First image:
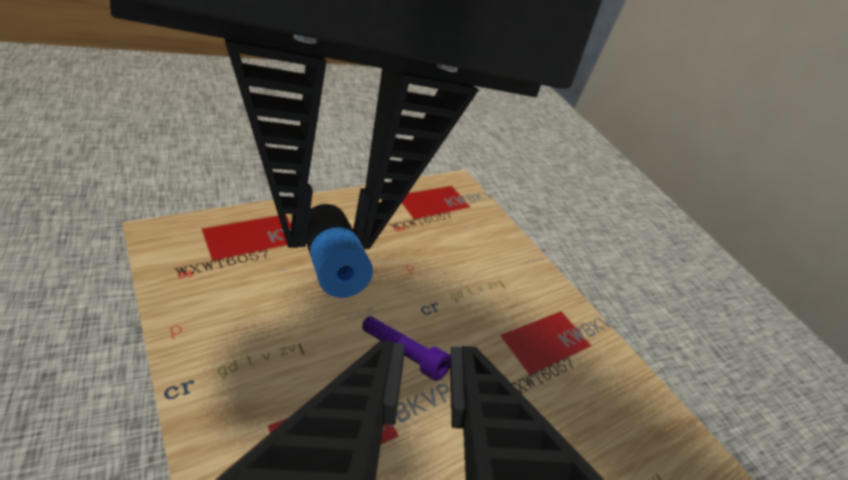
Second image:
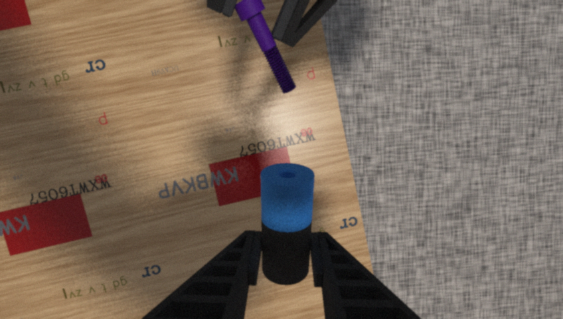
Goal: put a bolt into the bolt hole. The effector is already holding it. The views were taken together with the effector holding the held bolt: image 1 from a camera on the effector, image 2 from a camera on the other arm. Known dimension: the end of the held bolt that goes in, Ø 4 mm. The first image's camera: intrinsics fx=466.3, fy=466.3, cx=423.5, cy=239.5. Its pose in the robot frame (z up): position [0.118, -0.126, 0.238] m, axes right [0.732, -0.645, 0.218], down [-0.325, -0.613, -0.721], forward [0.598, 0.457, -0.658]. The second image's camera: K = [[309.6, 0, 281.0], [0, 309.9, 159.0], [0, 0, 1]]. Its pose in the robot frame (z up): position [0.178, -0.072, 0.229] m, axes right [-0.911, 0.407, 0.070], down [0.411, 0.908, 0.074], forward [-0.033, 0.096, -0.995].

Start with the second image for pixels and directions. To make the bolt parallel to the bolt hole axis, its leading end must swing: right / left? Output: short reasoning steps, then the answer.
Leading end at (289, 89)
20 mm back along its center line: (251, 11)
If it were straight, that would be at (291, 1)
The difference has a component of 39.3 px left
At about 4.38 px/mm, that's 39.3 / 4.38 = 9.0 mm
Its rear end leans asin(9.0 / 20) = 27° that way, so its leading end points right
Answer: left

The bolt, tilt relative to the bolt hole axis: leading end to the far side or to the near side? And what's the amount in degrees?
8° to the far side
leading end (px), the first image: (367, 323)
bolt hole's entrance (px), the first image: (346, 274)
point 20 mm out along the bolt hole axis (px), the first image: (363, 315)
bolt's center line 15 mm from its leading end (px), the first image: (414, 351)
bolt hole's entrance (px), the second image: (287, 173)
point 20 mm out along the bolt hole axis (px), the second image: (289, 103)
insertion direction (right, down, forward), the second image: [-0.01, 0.92, 0.38]
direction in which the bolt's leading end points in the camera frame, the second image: [0.44, 0.78, 0.44]
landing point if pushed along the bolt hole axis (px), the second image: (287, 173)
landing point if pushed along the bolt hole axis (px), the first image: (346, 273)
